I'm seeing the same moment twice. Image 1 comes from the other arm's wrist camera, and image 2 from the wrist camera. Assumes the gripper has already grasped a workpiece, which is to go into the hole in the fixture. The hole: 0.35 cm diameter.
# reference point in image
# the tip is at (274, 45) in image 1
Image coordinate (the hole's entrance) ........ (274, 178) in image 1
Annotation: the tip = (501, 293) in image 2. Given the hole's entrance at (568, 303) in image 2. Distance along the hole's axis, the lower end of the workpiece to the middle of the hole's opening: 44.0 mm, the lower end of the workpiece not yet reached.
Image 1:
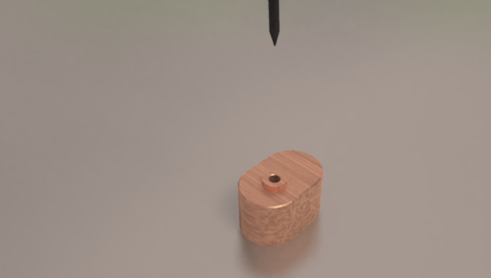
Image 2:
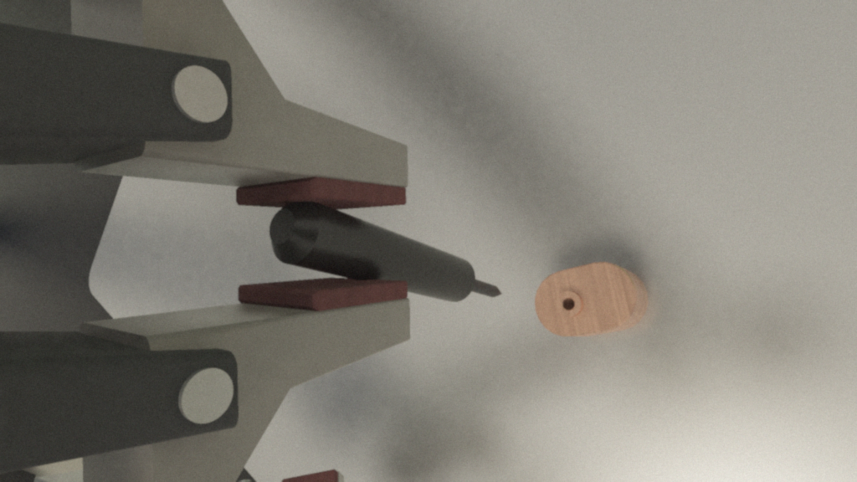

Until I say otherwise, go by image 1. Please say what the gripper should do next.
Tilt the workpiece's rear end 2° right and 3° toward the camera, pivoting on its tip. Then slide it straight in.
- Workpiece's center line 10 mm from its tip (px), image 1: (273, 6)
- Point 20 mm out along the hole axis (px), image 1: (275, 124)
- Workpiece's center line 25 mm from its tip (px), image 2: (439, 275)
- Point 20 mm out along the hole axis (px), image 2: (543, 300)
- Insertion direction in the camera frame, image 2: [0.55, 0.14, 0.83]
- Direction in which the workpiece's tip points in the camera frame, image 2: [0.54, 0.20, 0.82]
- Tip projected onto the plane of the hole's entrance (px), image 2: (567, 303)
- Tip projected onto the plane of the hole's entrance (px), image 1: (273, 178)
